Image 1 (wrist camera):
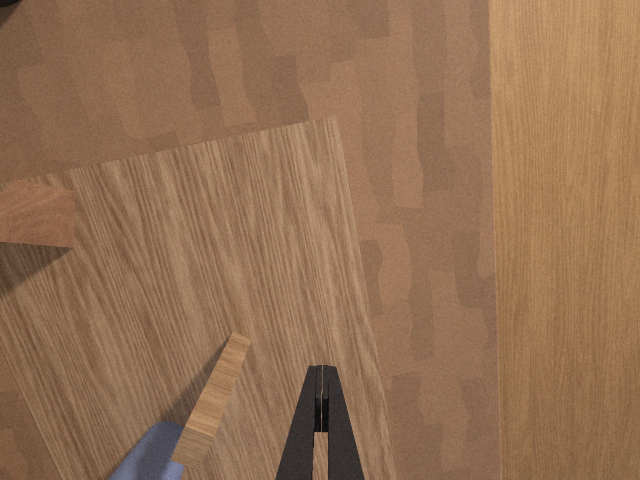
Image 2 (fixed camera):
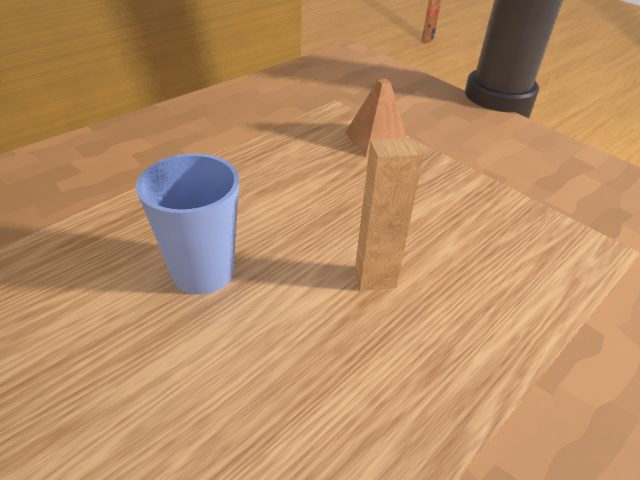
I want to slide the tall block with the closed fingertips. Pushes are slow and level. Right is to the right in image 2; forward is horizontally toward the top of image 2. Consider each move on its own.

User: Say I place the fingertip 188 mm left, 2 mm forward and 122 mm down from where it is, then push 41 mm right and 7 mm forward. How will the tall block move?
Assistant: It starts to tip over.

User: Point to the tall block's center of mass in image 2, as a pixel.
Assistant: [384, 221]

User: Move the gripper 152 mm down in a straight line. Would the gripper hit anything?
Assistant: No.

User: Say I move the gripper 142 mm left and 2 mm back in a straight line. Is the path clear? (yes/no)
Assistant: yes
